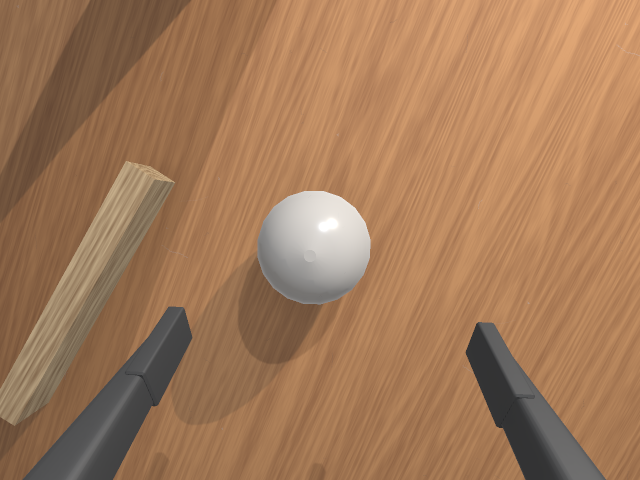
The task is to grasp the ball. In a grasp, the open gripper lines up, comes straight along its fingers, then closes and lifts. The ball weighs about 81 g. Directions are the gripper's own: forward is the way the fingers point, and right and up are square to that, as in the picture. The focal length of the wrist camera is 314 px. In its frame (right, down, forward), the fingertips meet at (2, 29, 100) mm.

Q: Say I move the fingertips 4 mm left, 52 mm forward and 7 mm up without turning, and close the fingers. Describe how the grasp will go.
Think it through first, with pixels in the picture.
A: Open fingertips: (223, 228) and (422, 236)
Their height above the table: 68 mm
Way in: clear.
Between the pads: nothing. They close 4 mm short of it.
Answer: The fingers miss it, and close on air.

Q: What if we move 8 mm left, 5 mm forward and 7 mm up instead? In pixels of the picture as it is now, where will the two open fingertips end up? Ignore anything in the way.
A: (166, 294) and (443, 308)

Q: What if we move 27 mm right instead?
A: (270, 326) and (556, 341)

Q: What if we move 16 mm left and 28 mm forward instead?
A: (179, 268) and (403, 278)
